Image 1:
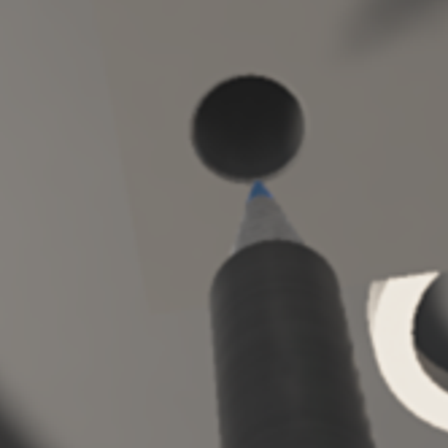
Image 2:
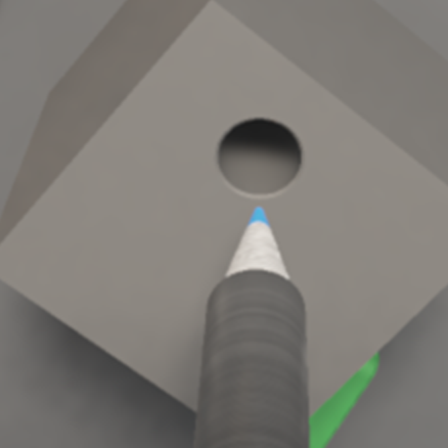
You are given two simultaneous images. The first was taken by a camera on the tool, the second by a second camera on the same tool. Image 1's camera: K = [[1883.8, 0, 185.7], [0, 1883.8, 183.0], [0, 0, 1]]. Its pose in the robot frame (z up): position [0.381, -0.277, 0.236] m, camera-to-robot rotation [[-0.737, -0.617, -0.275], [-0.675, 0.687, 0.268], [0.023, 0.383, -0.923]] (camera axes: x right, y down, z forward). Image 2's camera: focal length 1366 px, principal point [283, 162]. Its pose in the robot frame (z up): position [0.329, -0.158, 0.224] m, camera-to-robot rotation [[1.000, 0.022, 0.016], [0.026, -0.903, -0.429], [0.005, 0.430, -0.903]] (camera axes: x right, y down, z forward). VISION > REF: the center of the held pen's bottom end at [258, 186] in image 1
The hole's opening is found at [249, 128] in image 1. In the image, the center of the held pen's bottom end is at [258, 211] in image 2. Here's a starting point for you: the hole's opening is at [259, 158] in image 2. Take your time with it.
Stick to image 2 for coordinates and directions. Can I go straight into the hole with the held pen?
Yes. It's lined up and straight, so guide it straight in.
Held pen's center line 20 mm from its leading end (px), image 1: [272, 281]
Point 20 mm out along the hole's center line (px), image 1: [261, 209]
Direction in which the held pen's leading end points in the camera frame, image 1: [-0.02, -0.39, 0.92]
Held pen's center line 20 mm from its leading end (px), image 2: [256, 296]
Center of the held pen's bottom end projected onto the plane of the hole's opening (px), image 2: [260, 159]
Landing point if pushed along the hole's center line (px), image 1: [249, 128]

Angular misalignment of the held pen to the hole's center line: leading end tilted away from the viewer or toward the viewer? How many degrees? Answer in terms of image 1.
0°
